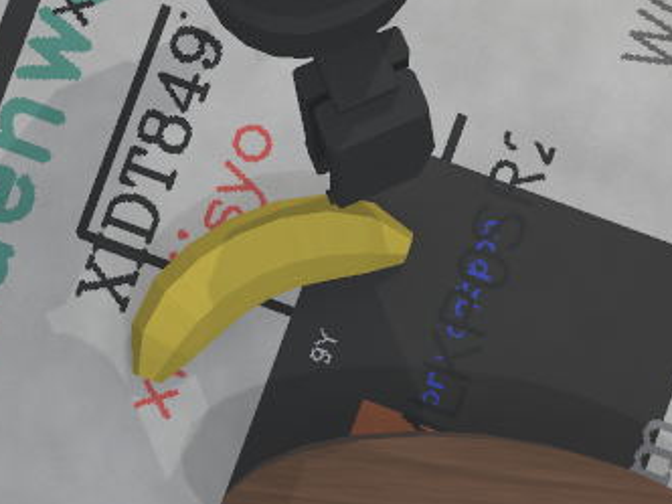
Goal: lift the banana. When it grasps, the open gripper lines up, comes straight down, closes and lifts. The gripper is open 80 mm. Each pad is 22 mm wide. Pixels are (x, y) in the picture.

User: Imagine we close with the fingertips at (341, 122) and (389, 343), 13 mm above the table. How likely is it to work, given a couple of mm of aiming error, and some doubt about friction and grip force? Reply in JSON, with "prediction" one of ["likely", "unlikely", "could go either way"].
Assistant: {"prediction": "could go either way"}
